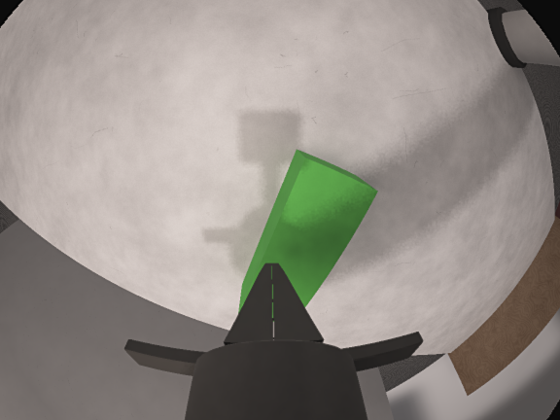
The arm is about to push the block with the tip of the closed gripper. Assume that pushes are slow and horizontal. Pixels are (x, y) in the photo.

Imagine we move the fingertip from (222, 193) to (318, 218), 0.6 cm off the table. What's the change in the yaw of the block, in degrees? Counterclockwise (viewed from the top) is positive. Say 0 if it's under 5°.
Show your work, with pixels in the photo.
In the photo, it goes mostly right.
The center of mass is at (295, 249). Projected to the push's height, it's at (293, 240).
The push's line passes above the center of mass.
Pushing right, above the center of mass, turns it clockwise.
Answer: -35
